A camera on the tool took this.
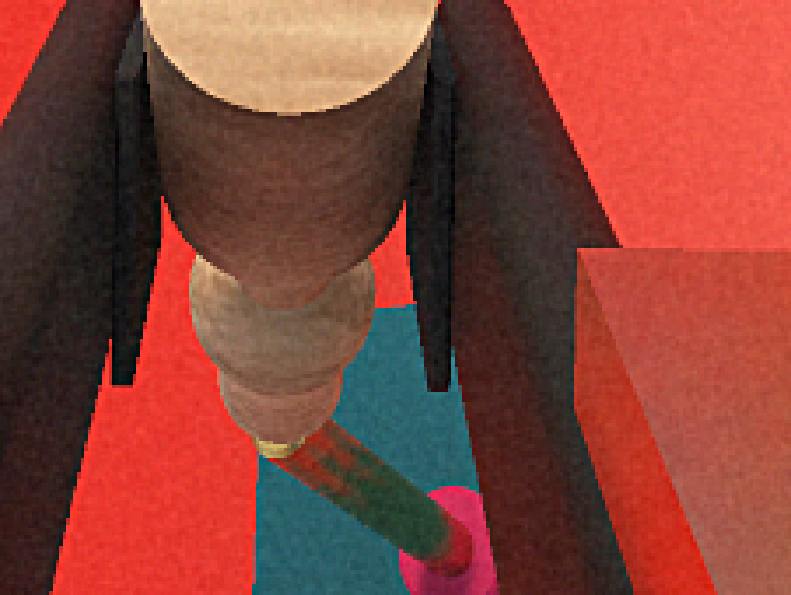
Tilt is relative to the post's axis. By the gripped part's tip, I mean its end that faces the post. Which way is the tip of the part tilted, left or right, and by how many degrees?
Left, 22 degrees

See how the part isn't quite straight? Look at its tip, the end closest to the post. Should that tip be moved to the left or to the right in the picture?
Right

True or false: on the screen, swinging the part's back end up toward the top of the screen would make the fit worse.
True

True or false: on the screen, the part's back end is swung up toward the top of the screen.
True

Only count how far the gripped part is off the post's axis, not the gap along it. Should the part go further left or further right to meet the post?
left

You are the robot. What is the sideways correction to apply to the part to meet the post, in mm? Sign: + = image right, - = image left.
-6.0 mm

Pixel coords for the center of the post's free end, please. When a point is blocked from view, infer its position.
(276, 421)

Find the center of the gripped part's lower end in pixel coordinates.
(280, 377)

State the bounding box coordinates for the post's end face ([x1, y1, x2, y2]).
[251, 392, 301, 450]

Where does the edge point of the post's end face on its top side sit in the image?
(276, 392)

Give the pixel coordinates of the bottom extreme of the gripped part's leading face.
(279, 445)

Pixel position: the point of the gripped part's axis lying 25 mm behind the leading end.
(282, 278)

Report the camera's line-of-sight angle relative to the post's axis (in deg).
26

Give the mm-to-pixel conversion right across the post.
9.0

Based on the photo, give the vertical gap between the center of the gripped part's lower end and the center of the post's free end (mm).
14.0

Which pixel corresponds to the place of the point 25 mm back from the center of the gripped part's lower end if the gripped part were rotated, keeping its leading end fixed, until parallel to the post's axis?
(174, 293)

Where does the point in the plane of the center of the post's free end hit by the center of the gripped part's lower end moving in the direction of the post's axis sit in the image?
(330, 416)

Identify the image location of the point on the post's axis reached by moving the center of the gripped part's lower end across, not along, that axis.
(223, 382)

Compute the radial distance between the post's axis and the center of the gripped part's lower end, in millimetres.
6.0
